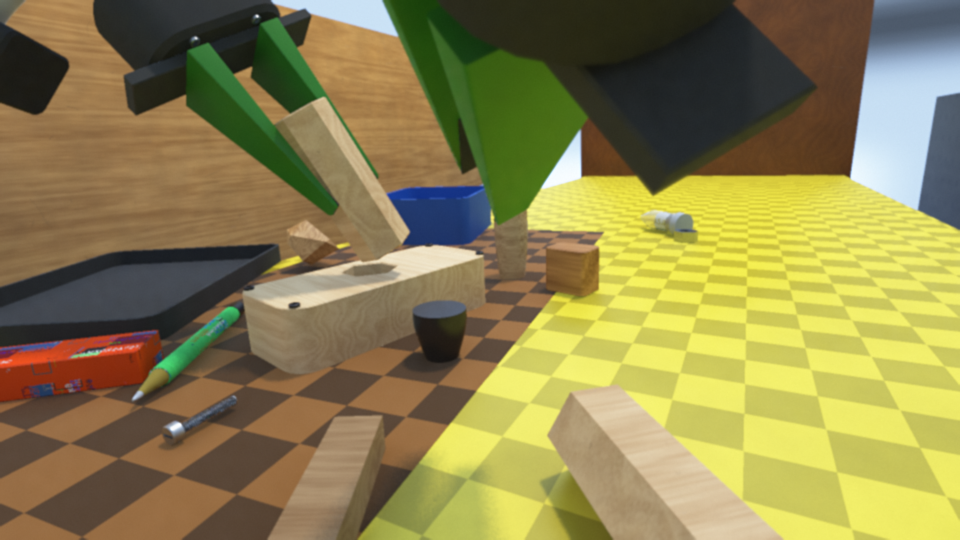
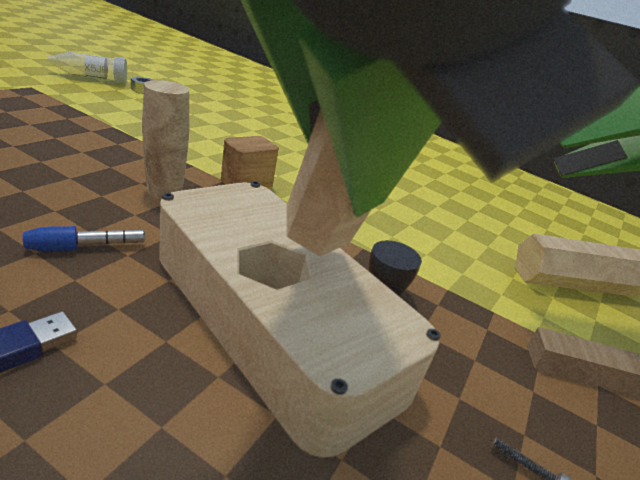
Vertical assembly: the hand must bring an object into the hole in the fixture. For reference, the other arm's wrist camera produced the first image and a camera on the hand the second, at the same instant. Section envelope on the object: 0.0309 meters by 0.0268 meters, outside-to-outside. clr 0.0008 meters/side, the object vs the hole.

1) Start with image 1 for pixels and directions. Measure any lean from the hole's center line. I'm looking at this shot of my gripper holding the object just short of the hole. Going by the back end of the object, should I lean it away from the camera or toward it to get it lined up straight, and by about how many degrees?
Away from the camera, 3.6°

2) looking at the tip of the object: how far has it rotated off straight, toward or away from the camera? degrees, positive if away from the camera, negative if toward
+3.6°

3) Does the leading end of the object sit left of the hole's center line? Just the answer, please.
No

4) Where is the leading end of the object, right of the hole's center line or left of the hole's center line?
Right

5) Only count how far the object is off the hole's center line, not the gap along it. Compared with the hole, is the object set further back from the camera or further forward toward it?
Further forward

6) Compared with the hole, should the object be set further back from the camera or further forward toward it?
Further back

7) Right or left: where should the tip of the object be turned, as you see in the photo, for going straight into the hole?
left

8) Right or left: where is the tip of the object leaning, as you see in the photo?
right
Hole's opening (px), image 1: (369, 268)
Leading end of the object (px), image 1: (386, 247)
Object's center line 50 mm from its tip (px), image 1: (334, 168)
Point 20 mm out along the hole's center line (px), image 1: (365, 235)
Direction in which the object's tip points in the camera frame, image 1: [0.47, 0.81, 0.35]
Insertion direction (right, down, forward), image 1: [0.04, 0.97, 0.23]
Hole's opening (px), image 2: (274, 263)
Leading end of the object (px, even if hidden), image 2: (317, 224)
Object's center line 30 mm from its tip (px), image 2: (338, 182)
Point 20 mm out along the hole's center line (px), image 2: (281, 221)
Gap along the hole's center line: 14.9 mm
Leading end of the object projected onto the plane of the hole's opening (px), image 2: (311, 253)
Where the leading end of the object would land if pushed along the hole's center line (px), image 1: (388, 273)

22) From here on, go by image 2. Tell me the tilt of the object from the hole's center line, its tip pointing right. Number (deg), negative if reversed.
-6.4

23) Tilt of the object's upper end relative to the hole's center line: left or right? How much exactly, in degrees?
Right, 6.4°

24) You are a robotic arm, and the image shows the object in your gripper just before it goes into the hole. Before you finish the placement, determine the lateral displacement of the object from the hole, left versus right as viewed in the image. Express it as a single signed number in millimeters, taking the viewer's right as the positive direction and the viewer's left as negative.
+14.5 mm

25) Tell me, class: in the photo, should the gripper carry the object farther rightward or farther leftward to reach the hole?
It should carry it farther leftward.
